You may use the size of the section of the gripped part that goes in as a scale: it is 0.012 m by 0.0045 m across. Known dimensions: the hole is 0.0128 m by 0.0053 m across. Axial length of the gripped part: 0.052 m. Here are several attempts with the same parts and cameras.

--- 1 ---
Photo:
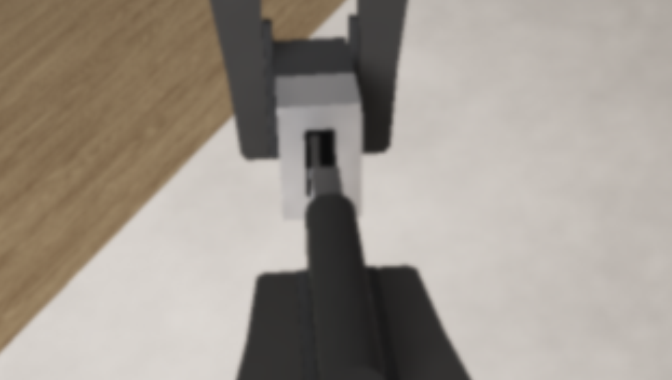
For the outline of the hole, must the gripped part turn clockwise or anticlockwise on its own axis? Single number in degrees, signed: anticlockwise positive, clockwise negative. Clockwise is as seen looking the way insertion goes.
0

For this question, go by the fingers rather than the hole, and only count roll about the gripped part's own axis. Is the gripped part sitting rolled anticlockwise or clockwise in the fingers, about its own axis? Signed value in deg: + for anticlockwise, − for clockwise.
0

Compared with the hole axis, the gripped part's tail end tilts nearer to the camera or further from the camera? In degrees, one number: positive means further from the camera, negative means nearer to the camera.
0

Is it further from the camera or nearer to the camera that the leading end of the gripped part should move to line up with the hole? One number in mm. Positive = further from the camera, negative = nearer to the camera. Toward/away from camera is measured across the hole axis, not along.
0.0
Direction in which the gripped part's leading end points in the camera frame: [-0.03, -0.48, 0.88]
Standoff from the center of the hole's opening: 12.5 mm

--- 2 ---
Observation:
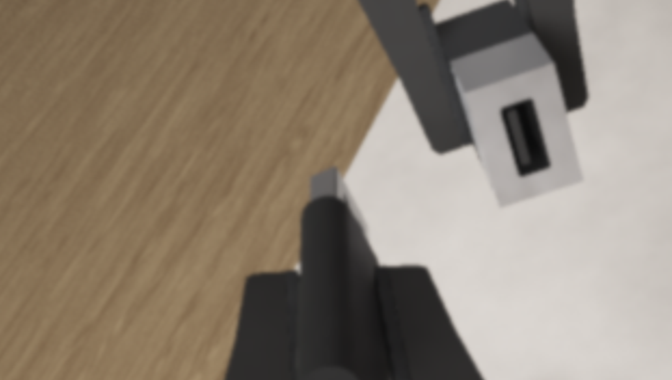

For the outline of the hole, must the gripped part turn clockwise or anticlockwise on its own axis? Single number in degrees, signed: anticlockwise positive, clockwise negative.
-7

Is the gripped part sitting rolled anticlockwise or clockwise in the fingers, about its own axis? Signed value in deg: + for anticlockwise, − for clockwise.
+24

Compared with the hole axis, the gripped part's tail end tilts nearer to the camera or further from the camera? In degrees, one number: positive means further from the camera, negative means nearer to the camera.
-1
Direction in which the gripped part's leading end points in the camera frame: [0.03, -0.47, 0.88]
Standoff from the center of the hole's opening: 1.1 mm

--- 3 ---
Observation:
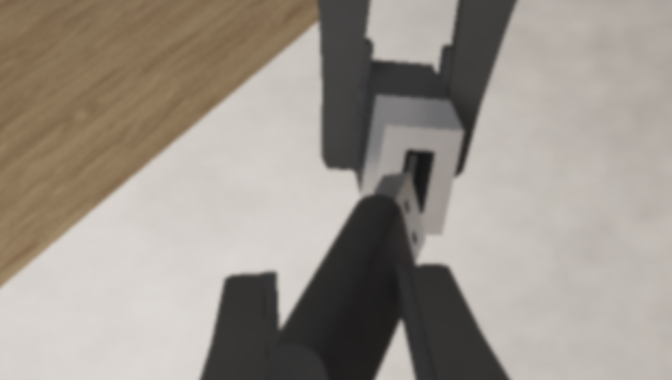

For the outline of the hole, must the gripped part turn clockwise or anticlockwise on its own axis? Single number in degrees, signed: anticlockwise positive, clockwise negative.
-22

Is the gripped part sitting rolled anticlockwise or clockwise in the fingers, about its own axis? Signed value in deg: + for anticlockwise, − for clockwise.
+13

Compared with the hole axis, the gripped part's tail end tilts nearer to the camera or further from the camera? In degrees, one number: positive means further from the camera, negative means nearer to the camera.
-10

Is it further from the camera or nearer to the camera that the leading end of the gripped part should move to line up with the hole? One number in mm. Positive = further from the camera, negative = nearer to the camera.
+8.4
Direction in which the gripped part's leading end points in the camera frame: [0.32, -0.42, 0.85]
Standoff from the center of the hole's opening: 21.2 mm

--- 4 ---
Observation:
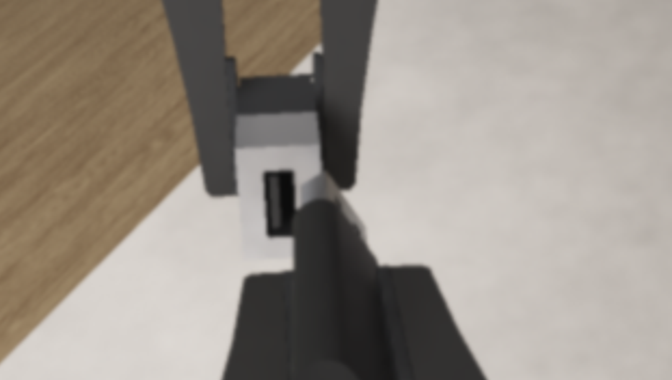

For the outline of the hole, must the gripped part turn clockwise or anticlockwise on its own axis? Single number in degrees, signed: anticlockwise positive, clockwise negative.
-31

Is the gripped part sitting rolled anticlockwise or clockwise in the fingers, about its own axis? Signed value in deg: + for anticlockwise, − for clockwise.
+31

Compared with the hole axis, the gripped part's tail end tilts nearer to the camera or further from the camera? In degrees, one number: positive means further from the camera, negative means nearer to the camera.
-2

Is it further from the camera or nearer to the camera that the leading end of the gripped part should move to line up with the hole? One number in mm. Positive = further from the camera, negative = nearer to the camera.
+3.7
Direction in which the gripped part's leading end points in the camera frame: [0.01, -0.45, 0.90]
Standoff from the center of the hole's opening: 8.5 mm

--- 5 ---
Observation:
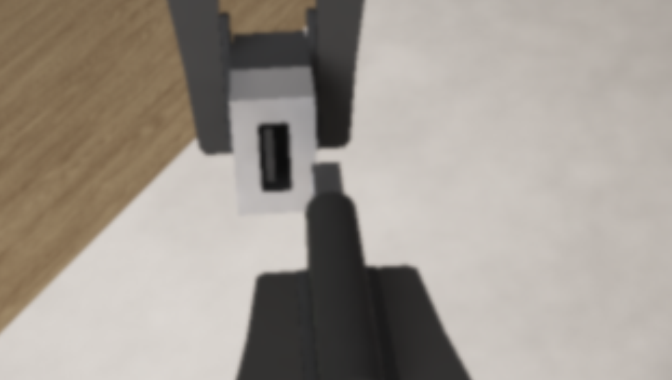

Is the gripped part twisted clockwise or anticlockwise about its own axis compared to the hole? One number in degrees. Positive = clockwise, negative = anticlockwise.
0

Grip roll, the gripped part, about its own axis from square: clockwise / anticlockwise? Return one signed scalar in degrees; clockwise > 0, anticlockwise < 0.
0

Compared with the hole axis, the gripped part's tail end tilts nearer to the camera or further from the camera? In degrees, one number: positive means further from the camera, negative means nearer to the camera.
+3

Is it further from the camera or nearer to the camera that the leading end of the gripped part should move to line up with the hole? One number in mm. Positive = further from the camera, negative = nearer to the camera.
-1.3
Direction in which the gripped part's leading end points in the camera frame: [-0.03, -0.52, 0.85]
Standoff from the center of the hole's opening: 11.6 mm

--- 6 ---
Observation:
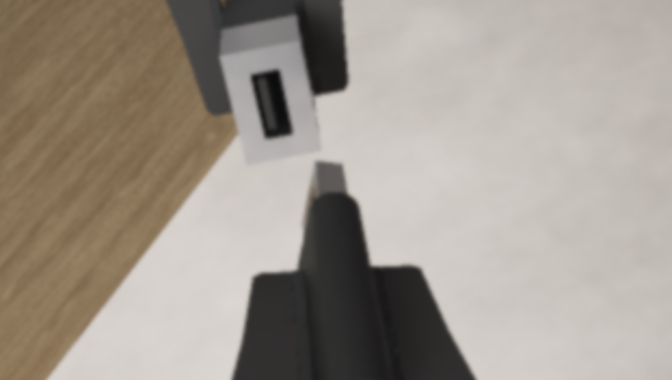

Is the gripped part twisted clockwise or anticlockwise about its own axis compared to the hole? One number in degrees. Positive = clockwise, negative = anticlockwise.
+21

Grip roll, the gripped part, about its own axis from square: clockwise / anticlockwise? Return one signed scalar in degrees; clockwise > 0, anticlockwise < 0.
+12

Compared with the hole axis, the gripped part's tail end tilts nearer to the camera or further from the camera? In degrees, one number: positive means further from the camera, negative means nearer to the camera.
+3

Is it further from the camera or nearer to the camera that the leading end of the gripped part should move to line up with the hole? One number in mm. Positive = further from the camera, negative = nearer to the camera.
-5.4
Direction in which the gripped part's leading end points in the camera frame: [-0.04, -0.53, 0.85]
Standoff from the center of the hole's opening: 23.6 mm

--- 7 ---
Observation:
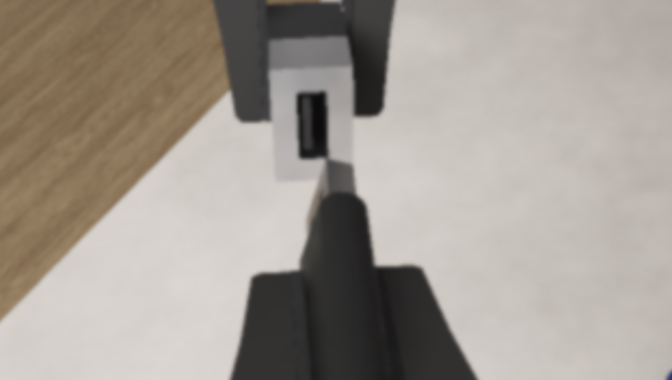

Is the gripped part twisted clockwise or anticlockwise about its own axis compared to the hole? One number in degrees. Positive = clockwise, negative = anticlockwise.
+17

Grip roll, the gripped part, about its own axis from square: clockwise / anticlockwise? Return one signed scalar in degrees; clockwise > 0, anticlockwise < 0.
+17

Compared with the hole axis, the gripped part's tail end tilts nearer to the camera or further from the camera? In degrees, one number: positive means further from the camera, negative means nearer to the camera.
+2

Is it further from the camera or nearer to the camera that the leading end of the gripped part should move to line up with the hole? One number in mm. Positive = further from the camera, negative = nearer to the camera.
-2.9
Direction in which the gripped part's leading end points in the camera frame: [-0.01, -0.54, 0.84]
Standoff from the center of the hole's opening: 17.6 mm

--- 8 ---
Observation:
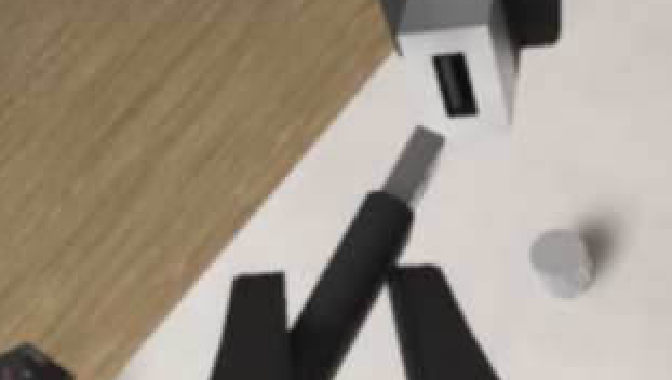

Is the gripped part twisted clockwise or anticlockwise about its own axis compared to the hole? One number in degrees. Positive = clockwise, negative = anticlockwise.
+25

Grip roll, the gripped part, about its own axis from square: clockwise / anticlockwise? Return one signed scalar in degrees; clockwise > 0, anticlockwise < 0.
-1

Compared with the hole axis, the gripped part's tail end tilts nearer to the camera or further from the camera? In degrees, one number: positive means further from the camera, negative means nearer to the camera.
+22

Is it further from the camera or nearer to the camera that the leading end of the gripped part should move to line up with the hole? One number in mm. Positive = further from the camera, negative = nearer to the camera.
+1.2
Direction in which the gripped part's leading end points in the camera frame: [0.49, -0.82, 0.31]
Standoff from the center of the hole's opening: 16.0 mm
